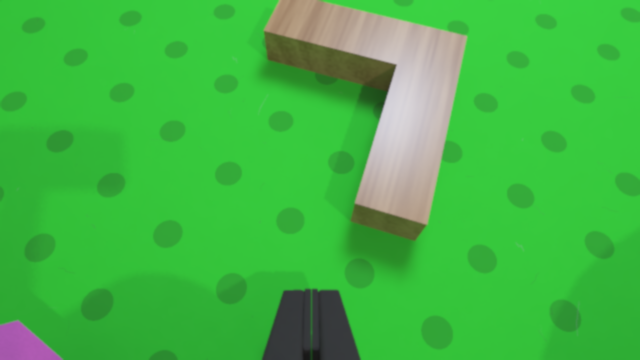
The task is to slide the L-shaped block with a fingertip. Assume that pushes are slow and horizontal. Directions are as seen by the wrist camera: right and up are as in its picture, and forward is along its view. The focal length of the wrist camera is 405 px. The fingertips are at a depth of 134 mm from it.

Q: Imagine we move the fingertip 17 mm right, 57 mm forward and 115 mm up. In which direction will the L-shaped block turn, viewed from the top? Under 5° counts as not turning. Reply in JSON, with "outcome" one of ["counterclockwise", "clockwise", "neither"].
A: {"outcome": "clockwise"}

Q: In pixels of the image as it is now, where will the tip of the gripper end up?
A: (350, 25)

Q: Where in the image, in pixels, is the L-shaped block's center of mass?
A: (380, 89)

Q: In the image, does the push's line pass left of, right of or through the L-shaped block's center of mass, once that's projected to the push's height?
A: Left of it

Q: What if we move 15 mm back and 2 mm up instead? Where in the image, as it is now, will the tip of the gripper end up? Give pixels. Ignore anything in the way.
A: (310, 317)

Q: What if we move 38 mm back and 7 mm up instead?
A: (307, 330)

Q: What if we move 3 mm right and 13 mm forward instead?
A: (320, 296)

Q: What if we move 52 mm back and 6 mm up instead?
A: (305, 359)

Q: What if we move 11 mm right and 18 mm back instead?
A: (349, 327)
